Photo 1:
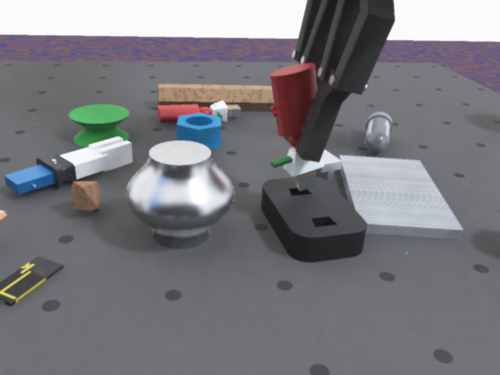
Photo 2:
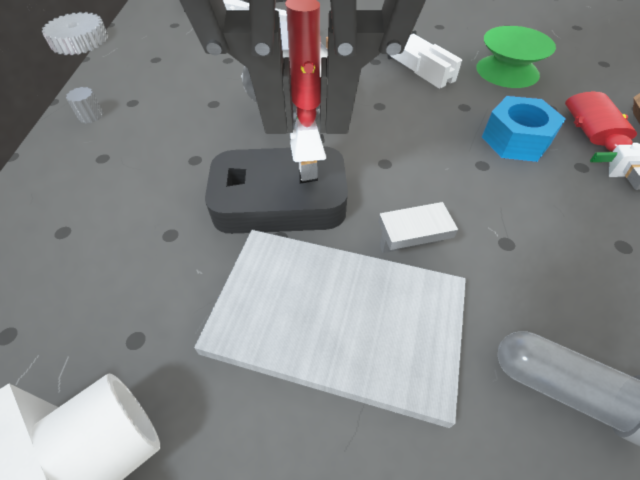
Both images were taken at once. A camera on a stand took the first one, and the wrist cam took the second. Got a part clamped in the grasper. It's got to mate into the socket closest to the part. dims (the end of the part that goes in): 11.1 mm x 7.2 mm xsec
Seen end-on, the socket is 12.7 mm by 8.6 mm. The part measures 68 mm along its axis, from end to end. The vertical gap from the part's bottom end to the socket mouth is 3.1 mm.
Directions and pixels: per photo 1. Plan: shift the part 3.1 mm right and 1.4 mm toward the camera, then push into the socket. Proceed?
No. That move goes the wrong way. Tilt the part's rear end 11° right and 5° away from the camera, pivoting on its tip. Twist it 5° clockwise, as seen from its rear end. Shift the part 3.1 mm left and 1.4 mm toward the camera. Then slide it straight in.
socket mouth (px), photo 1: [299, 191]
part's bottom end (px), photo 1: [305, 186]
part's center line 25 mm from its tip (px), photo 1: [301, 146]
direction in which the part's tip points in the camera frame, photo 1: [0.15, 0.85, 0.50]
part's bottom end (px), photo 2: [308, 174]
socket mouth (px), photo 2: [308, 173]
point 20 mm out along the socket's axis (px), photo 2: [307, 139]
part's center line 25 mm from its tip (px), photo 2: [306, 122]
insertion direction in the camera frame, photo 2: [0.01, 0.60, 0.80]
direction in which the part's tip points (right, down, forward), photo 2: [0.02, 0.75, 0.66]
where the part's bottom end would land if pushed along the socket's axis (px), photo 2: [308, 179]
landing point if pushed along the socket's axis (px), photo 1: [305, 190]
